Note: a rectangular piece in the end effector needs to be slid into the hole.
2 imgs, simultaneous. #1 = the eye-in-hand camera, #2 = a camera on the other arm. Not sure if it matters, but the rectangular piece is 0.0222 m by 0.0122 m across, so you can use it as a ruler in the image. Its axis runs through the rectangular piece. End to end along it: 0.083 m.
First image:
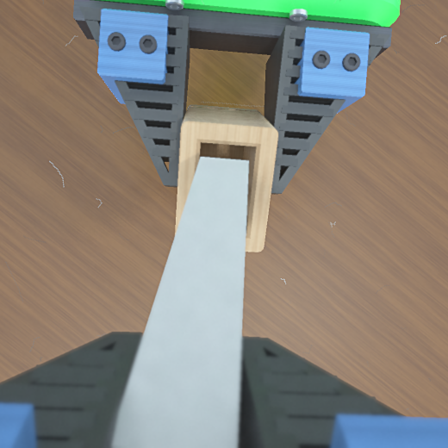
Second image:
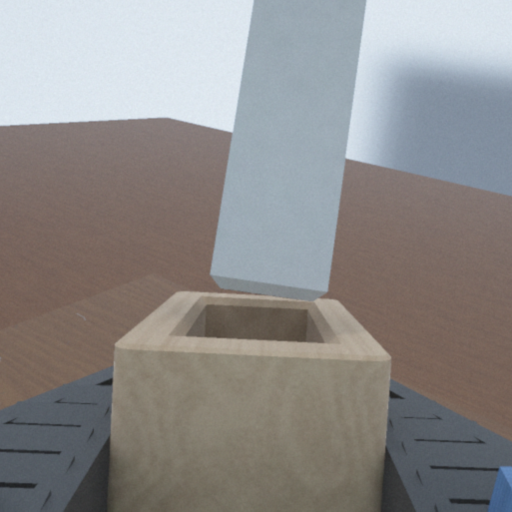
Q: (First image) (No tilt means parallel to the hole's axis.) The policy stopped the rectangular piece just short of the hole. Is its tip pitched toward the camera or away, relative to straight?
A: Its tip is pitched toward the camera.
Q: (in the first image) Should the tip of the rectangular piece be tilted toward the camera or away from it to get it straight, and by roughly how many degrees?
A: Away from the camera, 7°
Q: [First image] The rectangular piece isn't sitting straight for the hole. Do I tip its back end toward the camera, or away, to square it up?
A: Toward
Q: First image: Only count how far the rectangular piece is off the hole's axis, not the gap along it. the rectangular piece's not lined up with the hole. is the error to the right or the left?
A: to the left
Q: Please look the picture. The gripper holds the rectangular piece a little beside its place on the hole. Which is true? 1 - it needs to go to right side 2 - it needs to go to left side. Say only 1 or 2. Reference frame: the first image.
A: 1
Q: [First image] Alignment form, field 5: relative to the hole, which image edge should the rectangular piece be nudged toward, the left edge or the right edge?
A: Right edge
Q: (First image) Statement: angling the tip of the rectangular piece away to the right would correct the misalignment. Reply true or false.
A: false
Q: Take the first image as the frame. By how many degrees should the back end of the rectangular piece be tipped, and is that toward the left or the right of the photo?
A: 7°, toward the right.
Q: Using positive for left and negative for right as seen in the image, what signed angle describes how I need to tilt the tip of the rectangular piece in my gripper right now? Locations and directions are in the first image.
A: 7°
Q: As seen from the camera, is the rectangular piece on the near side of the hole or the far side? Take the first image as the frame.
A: far
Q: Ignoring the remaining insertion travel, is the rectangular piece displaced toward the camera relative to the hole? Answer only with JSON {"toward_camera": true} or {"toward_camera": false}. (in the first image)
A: {"toward_camera": false}
